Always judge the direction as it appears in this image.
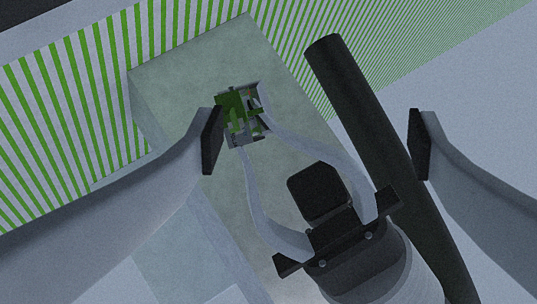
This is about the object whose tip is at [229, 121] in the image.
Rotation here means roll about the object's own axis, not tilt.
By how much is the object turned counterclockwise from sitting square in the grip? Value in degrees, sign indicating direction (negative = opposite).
-17
